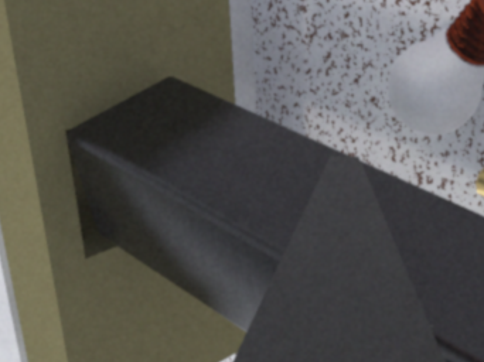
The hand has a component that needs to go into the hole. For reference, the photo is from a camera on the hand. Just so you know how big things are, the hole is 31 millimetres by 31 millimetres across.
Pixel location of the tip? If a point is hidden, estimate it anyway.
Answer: (138, 157)

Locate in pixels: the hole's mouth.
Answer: (134, 177)

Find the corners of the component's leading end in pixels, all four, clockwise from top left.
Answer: (64, 132), (175, 72), (199, 177), (101, 240)

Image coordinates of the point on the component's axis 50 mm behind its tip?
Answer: (294, 243)

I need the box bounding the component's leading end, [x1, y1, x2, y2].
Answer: [64, 72, 199, 240]

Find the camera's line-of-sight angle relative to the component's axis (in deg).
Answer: 42.8°

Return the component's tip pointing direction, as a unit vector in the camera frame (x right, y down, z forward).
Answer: [-0.75, -0.38, 0.53]

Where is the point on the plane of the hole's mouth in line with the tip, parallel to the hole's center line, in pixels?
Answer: (132, 154)

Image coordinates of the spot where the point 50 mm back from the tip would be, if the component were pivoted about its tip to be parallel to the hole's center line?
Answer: (292, 215)

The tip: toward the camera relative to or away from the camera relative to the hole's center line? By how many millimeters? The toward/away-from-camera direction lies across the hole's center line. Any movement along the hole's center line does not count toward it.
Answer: Toward, 2.9 mm

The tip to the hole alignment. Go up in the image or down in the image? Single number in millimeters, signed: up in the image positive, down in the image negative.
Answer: -4.8

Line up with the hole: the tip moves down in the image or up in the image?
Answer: Down

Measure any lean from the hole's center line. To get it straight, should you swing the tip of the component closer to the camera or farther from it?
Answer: farther

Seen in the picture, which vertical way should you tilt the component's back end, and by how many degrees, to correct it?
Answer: Up, 5.6°

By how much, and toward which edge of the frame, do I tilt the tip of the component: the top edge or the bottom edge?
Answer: 5.6° toward the bottom edge

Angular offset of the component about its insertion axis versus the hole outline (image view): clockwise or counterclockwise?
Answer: counterclockwise

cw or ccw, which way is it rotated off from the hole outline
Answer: ccw

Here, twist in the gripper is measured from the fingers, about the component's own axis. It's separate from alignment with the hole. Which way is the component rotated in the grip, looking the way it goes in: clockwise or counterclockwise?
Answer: counterclockwise
